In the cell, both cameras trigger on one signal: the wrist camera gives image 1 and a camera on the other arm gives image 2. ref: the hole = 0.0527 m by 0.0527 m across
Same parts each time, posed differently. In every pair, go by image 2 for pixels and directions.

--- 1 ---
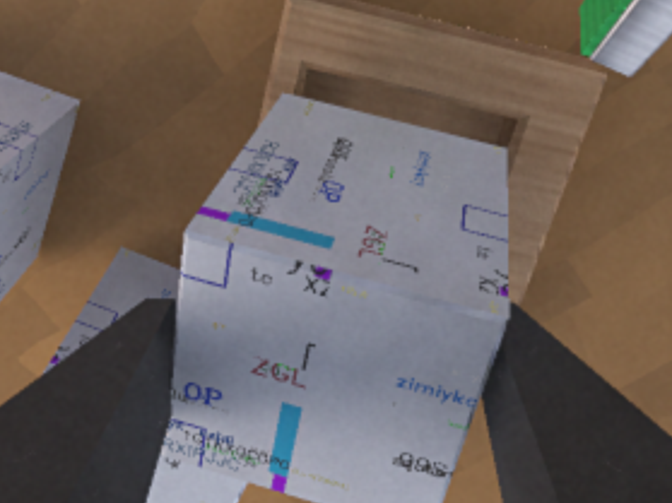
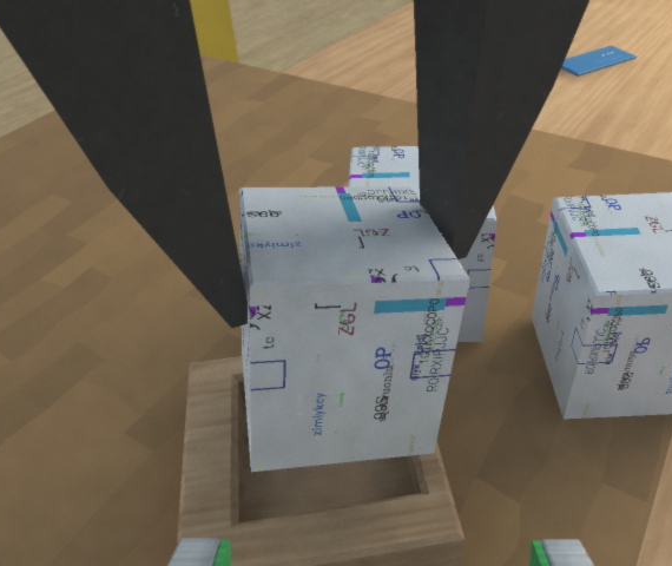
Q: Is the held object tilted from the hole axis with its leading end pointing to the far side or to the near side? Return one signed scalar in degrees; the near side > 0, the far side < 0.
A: 7.6
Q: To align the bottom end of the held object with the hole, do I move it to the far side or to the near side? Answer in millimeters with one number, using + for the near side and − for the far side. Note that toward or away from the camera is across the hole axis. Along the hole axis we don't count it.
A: 0

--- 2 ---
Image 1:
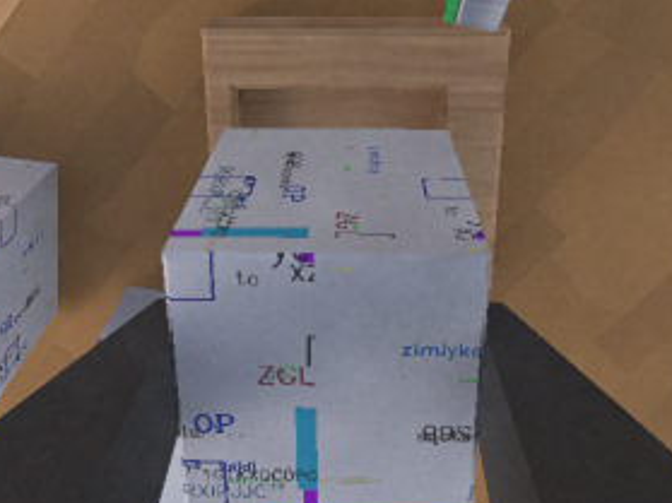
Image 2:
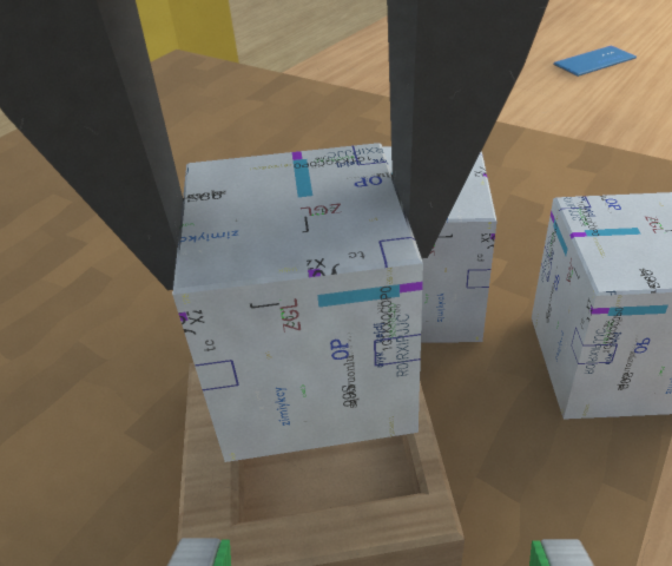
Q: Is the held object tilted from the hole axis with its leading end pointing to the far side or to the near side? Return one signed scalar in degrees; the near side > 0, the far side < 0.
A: 0.0
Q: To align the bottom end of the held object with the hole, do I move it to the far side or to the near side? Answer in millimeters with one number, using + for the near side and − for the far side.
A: 0

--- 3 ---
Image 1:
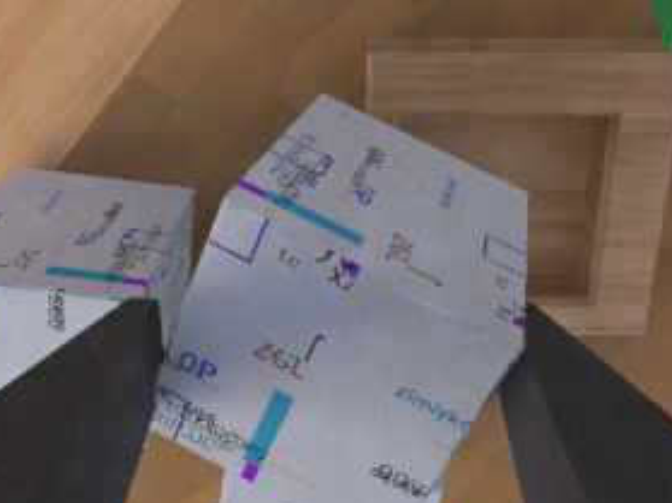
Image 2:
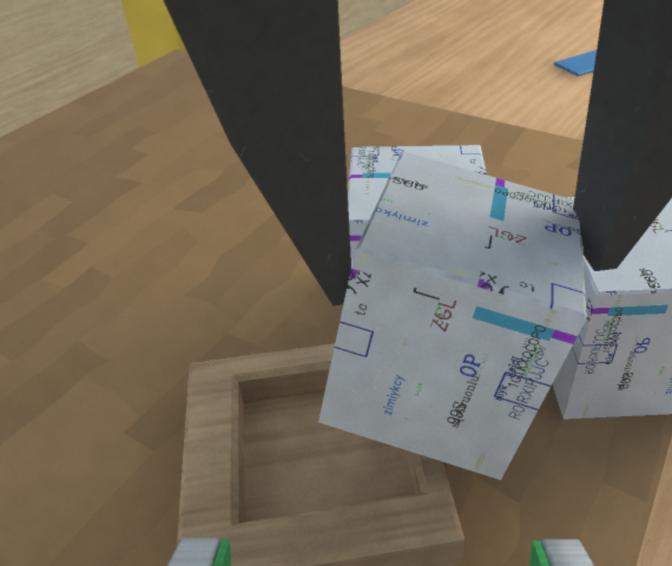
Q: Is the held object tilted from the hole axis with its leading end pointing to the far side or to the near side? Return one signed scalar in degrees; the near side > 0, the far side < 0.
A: 1.9
